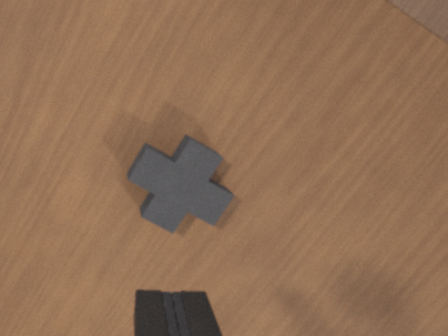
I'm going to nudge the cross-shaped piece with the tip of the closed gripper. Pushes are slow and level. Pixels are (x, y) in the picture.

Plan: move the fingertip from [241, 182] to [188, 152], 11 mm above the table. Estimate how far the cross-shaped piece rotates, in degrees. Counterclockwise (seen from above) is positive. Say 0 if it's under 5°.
35
